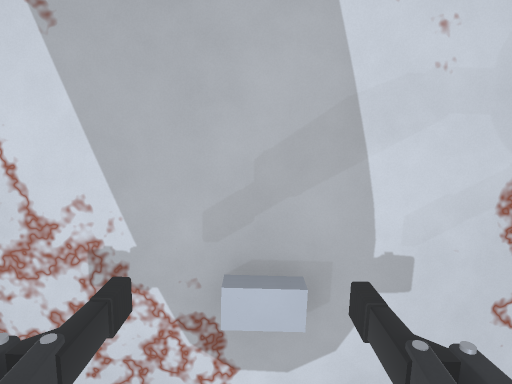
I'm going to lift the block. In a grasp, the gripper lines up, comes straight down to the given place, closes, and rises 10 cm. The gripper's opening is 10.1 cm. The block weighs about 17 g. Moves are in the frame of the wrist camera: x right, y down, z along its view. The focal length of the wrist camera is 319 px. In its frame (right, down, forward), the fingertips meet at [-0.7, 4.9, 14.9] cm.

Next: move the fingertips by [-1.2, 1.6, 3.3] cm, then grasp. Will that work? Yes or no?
Yes

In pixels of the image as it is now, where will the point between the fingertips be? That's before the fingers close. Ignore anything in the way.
[223, 306]

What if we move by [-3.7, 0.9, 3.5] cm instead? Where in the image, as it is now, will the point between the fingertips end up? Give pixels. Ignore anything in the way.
[179, 291]

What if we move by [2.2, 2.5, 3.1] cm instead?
[282, 323]

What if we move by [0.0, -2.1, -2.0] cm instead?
[238, 261]

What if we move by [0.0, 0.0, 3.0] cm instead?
[243, 279]

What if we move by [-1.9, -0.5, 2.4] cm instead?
[208, 271]

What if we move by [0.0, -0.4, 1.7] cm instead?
[242, 278]

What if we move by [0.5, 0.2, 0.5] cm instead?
[251, 296]

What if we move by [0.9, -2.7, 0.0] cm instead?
[261, 237]
